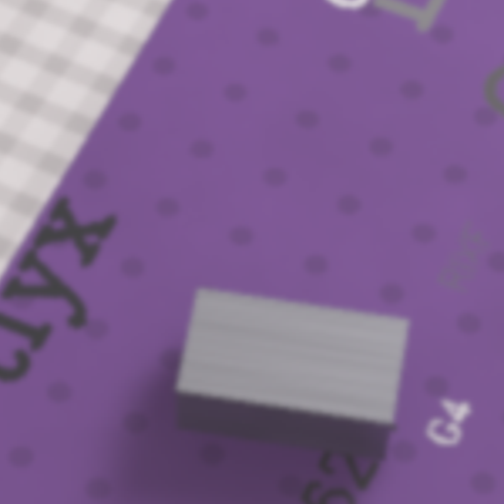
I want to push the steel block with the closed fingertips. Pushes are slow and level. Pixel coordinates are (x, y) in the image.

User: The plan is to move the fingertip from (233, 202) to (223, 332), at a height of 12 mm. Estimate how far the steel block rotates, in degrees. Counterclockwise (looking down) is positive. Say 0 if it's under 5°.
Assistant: 24
